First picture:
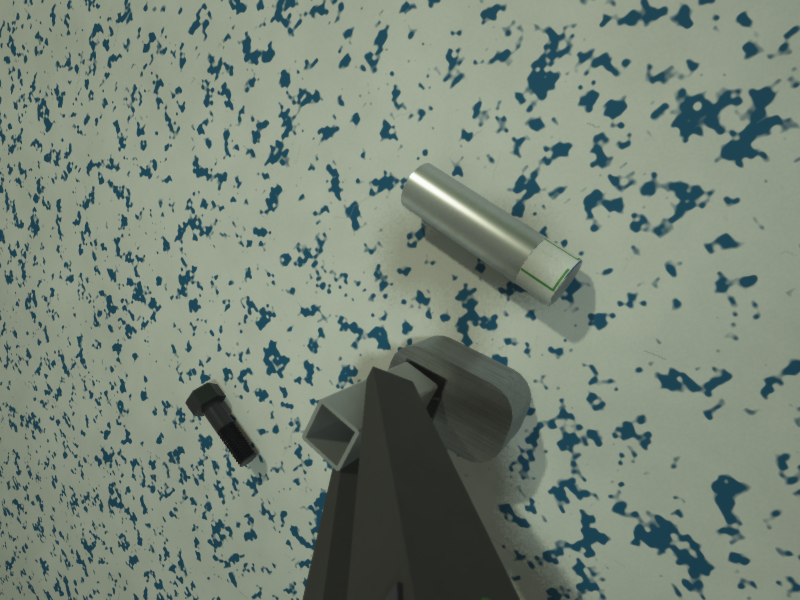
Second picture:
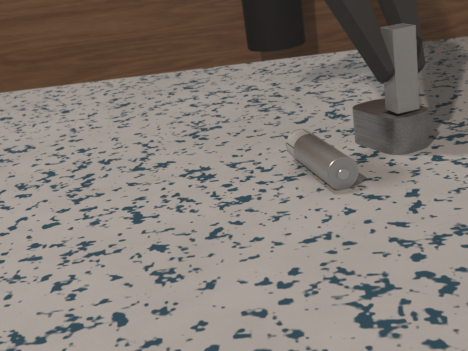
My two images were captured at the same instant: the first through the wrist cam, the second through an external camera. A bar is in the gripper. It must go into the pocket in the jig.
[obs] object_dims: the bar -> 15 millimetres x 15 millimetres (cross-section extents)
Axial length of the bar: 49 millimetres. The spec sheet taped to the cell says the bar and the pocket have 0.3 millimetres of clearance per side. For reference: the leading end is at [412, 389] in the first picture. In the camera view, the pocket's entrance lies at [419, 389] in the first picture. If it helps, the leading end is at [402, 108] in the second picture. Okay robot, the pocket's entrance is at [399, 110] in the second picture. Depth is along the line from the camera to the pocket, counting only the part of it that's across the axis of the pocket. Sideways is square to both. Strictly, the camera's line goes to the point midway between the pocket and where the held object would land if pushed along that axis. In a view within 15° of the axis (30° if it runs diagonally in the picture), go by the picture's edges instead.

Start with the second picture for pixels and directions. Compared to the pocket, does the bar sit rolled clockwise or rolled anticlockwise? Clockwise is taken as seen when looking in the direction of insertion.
clockwise

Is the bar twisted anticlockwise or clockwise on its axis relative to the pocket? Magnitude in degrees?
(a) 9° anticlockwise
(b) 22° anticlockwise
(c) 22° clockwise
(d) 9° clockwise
d

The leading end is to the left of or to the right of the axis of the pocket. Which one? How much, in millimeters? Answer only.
right, 1.6 mm

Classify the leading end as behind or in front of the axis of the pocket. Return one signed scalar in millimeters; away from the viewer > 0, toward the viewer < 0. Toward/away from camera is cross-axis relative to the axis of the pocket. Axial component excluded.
-1.2
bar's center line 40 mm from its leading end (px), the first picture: [347, 425]
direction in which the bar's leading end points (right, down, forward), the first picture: [0.49, -0.11, 0.86]
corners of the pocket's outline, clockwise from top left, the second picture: [380, 111], [401, 105], [418, 109], [397, 115]
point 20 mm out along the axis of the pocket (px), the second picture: [397, 77]
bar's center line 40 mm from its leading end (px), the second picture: [398, 41]
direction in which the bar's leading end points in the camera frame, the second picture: [0.13, 0.93, 0.33]
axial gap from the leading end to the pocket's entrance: 1.4 mm
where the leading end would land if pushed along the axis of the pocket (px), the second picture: [402, 111]
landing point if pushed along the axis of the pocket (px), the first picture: [414, 388]
